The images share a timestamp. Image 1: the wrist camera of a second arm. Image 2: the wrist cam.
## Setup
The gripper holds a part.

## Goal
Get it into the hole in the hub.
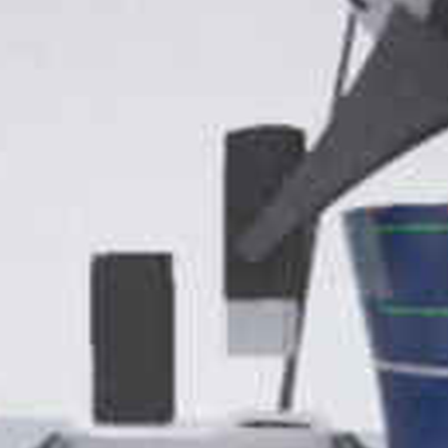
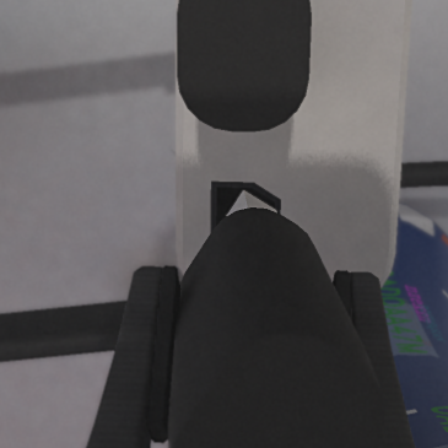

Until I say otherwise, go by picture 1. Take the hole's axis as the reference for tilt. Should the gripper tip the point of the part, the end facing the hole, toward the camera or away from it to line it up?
Away from it

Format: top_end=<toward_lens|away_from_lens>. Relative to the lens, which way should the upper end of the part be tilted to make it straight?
top_end=toward_lens

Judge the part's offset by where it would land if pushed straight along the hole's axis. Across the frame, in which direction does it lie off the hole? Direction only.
left
